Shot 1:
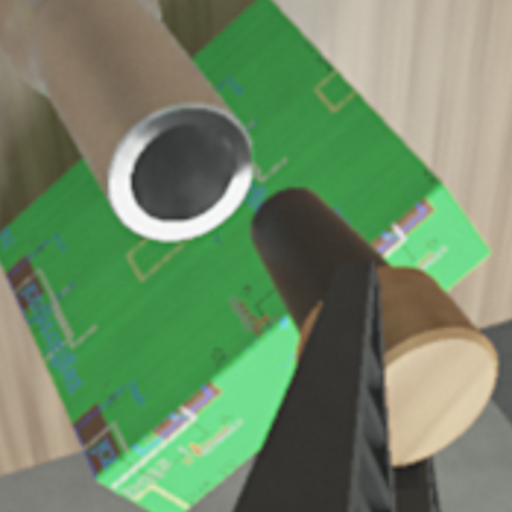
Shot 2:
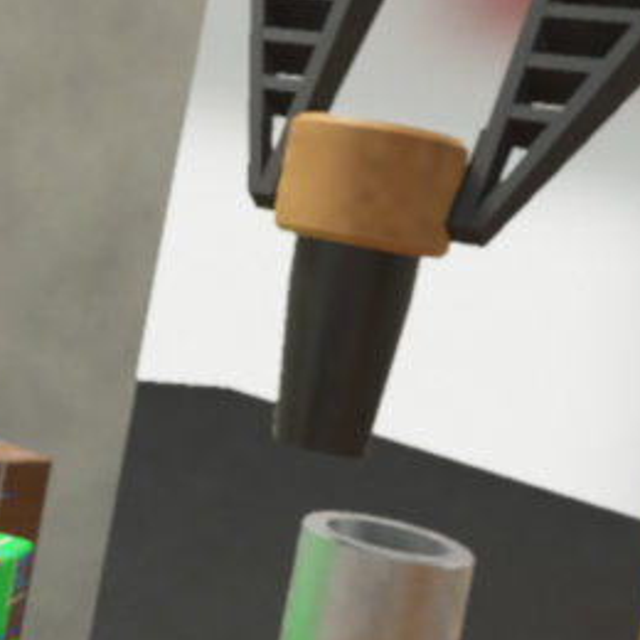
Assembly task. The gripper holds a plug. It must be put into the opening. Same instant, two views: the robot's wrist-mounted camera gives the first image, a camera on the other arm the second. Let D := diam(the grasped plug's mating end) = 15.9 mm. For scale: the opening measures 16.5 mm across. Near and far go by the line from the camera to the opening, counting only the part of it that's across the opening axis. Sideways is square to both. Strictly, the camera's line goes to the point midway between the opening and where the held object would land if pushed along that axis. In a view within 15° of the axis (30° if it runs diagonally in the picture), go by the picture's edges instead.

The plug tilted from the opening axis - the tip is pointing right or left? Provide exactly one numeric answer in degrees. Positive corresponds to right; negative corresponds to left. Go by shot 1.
0.0
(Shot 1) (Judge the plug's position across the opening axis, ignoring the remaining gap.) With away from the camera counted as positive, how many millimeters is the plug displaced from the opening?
9.3 mm
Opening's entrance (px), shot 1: [183, 175]
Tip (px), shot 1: [287, 222]
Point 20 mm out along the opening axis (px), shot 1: [236, 254]
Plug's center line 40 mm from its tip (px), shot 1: [420, 400]
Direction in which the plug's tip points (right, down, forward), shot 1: [-0.45, -0.67, 0.60]
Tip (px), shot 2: [319, 445]
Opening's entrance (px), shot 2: [388, 536]
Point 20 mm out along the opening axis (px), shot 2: [418, 386]
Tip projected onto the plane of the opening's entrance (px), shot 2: [303, 527]
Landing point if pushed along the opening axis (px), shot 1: [258, 183]
